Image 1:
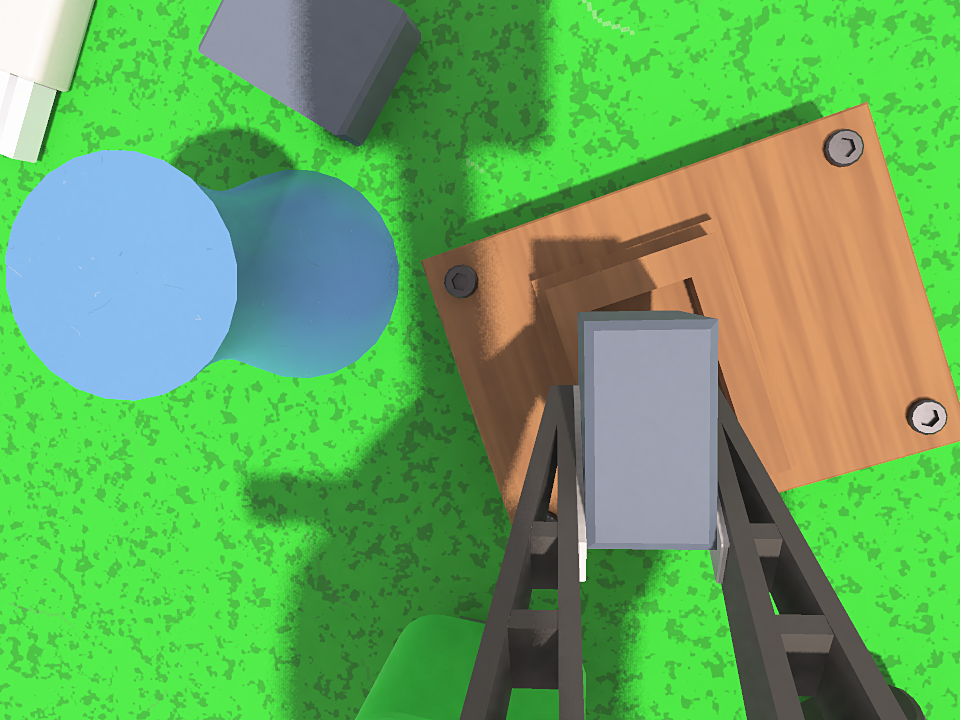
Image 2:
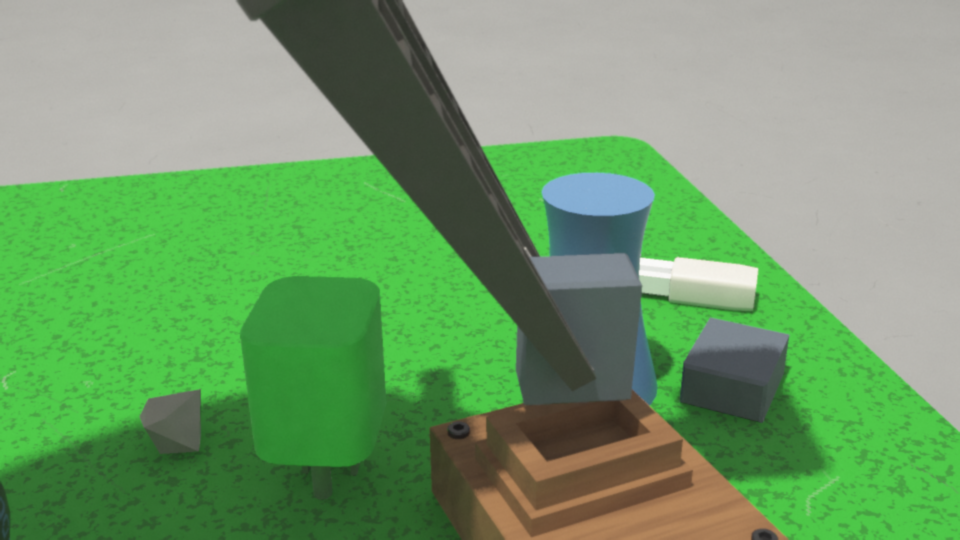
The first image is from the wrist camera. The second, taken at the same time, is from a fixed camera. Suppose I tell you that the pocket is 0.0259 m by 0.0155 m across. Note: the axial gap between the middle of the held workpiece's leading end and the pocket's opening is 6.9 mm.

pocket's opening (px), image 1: (666, 378)
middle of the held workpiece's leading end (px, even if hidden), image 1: (626, 396)
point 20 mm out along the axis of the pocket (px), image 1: (681, 400)
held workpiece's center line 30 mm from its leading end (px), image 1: (651, 436)
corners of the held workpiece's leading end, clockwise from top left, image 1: (584, 318), (669, 317), (669, 474), (585, 474)
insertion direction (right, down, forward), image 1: [0.14, -0.11, 0.98]
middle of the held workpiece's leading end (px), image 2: (571, 387)
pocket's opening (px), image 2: (582, 427)
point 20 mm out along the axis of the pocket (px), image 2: (586, 350)
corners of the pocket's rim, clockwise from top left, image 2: (515, 423), (615, 396), (651, 432), (546, 462)
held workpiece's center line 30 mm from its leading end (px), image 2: (579, 271)
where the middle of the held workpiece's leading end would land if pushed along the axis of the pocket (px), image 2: (570, 412)
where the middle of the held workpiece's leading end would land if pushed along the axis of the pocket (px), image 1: (625, 389)
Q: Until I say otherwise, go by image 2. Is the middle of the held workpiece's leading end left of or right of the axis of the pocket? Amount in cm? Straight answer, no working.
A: left, 0.28 cm
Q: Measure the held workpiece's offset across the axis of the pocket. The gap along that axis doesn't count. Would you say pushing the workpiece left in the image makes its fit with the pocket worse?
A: Yes
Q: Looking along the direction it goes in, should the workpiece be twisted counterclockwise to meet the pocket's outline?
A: Yes.
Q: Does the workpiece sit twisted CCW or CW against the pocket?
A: It sits twisted 18° CW.
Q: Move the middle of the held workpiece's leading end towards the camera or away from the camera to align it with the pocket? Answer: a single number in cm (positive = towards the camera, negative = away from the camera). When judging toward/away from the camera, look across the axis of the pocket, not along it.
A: 0.55
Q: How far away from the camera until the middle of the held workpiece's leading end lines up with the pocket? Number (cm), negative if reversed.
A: -0.55
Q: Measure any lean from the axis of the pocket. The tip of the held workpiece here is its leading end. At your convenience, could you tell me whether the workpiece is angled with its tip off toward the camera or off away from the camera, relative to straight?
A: Away
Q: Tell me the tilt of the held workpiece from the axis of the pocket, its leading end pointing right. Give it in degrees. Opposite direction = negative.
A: -1
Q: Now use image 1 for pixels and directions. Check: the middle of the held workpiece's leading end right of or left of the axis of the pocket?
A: left
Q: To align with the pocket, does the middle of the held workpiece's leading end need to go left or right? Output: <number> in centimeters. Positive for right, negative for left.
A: 0.60
